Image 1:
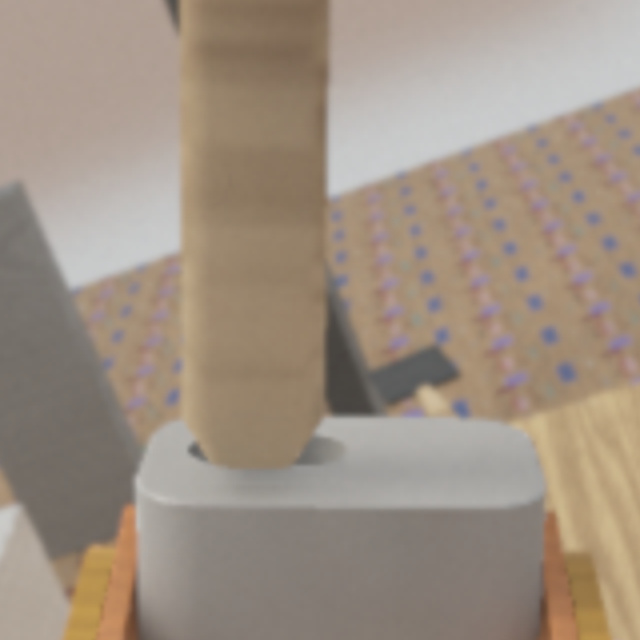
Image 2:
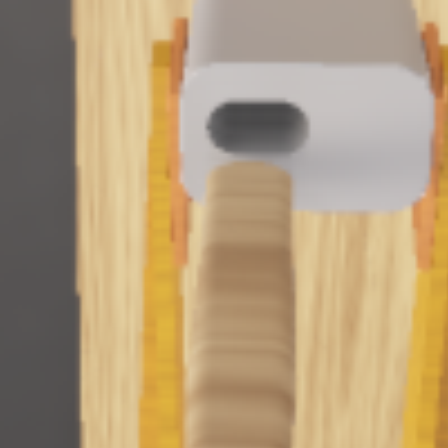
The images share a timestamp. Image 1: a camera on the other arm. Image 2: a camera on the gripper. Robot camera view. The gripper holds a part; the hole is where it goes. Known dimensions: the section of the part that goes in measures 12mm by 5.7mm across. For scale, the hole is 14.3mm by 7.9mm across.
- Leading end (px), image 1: (252, 461)
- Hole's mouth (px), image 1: (268, 449)
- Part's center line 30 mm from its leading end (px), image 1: (254, 115)
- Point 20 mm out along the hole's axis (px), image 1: (270, 233)
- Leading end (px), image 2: (250, 172)
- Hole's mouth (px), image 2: (258, 127)
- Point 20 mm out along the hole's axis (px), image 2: (256, 186)
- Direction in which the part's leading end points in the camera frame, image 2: [-0.02, -0.45, 0.89]
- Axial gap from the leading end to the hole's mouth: 1.2 mm
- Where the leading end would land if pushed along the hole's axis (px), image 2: (250, 169)
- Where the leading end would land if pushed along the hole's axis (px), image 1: (252, 474)
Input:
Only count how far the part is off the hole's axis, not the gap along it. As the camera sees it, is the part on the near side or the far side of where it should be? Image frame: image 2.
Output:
the far side
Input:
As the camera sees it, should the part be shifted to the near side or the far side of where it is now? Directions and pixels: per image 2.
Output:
the near side
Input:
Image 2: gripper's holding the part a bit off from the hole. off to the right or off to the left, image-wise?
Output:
to the left
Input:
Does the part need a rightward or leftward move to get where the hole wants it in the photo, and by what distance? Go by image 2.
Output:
Rightward, 0.9 mm
